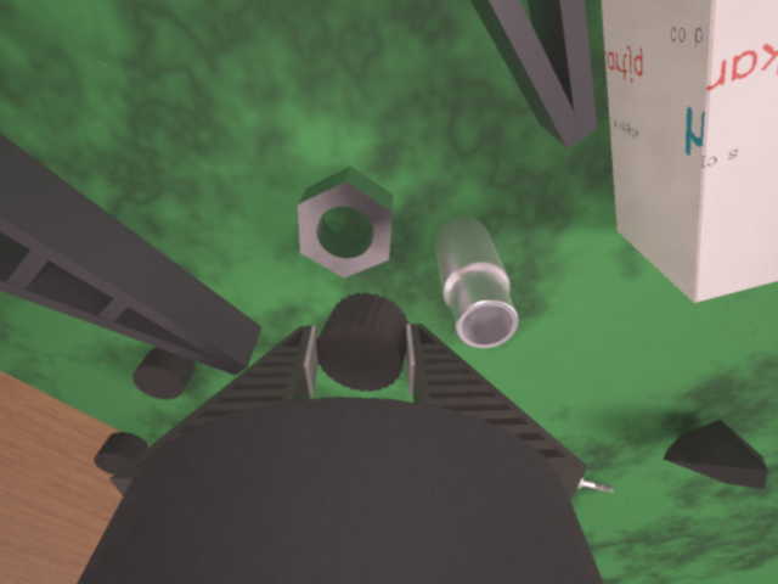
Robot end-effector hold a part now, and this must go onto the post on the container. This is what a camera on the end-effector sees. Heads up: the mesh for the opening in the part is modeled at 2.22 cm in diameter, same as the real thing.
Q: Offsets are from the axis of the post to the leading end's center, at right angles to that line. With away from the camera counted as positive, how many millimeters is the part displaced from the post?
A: -8 mm
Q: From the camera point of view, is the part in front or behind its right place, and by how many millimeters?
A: In front, 8 mm
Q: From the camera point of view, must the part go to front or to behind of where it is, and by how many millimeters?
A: To behind, 8 mm
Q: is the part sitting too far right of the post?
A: no
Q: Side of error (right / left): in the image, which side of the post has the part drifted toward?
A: Left
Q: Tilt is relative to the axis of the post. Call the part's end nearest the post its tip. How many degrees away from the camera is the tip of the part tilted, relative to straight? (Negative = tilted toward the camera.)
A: 2°
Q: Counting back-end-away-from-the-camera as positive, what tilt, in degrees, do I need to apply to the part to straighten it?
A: 2 degrees
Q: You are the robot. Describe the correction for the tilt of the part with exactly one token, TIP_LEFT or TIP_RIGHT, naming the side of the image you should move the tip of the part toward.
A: TIP_LEFT
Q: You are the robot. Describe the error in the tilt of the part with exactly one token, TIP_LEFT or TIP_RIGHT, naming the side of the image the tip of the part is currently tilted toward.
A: TIP_RIGHT
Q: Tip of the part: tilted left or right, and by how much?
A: Right by 10°
